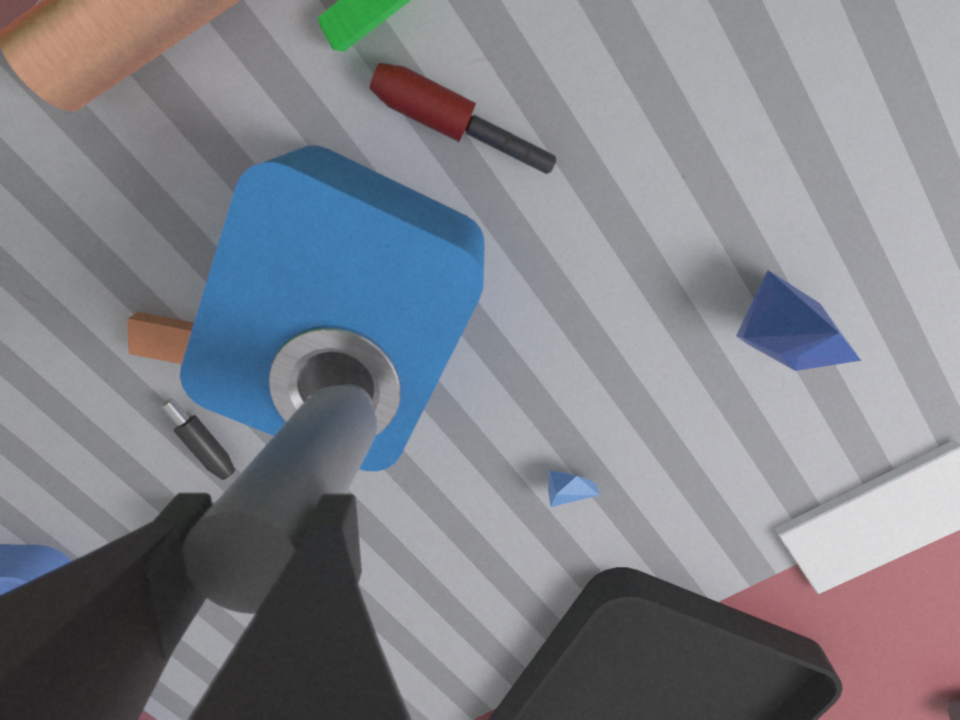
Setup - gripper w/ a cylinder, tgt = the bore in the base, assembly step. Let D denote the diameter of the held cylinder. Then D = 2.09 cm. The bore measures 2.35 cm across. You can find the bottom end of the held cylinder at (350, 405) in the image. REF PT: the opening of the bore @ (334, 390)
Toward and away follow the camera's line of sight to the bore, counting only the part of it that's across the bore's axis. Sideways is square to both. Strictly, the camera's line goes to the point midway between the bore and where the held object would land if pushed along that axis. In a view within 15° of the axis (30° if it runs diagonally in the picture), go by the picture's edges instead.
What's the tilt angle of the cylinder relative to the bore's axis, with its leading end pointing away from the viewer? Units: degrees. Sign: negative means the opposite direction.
4.3
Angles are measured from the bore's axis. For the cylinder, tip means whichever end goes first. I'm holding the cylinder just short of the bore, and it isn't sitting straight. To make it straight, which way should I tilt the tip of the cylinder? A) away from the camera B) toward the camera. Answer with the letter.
B
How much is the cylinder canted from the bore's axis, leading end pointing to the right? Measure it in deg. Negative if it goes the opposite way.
5.3
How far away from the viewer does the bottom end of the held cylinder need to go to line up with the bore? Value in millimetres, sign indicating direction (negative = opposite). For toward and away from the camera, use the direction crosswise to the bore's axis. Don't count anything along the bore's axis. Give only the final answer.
3.5
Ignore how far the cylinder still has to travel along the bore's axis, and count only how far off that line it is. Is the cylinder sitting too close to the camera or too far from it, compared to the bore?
Too close
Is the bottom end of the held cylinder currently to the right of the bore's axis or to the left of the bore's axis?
Right
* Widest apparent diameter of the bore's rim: 80 px
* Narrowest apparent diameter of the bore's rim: 68 px
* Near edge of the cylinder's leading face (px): (359, 386)
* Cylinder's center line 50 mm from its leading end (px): (288, 496)
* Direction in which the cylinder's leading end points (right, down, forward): [0.07, -0.31, 0.95]
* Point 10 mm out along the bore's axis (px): (326, 406)
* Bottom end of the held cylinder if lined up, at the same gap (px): (326, 406)
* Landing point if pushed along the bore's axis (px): (357, 389)
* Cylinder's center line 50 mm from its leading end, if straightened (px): (302, 518)
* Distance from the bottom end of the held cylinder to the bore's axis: 7.1 mm
